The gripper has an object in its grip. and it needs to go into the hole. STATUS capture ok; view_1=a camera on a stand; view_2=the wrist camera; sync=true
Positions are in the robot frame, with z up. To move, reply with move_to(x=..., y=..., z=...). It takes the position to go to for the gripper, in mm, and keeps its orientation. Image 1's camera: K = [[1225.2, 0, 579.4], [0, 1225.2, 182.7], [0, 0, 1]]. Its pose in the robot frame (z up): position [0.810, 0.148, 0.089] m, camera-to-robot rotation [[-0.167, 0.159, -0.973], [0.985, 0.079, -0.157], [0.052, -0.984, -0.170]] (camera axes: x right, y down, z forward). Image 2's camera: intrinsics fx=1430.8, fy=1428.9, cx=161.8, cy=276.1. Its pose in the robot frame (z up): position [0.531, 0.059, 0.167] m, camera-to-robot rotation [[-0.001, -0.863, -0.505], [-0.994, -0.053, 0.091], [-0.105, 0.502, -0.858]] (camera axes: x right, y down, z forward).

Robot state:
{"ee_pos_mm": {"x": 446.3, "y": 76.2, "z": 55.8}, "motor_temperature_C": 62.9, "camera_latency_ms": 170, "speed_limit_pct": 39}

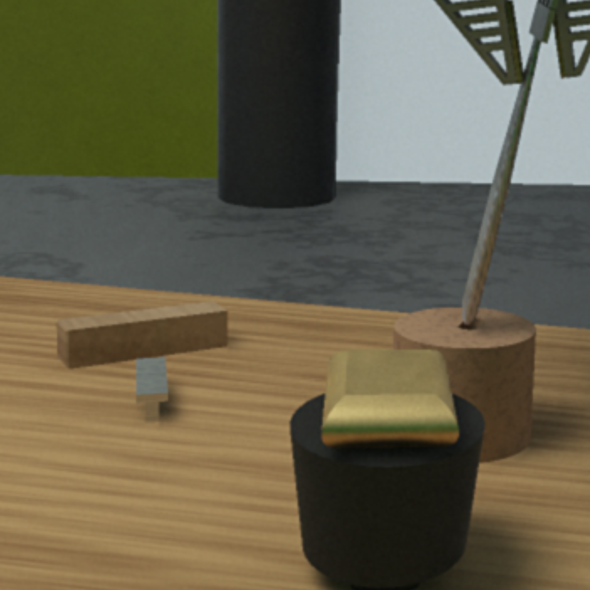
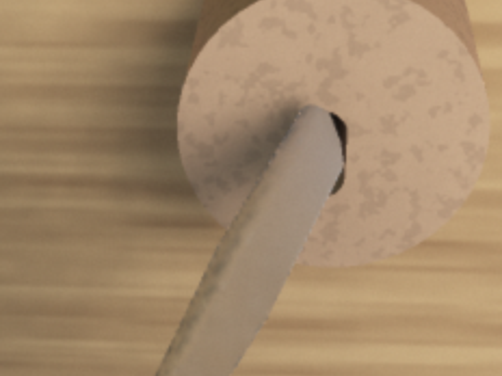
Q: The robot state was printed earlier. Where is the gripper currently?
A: {"x": 446.3, "y": 76.2, "z": 55.8}
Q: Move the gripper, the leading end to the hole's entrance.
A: move_to(x=441.1, y=76.5, z=53.4)
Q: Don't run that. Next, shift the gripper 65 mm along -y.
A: move_to(x=446.3, y=11.2, z=55.8)
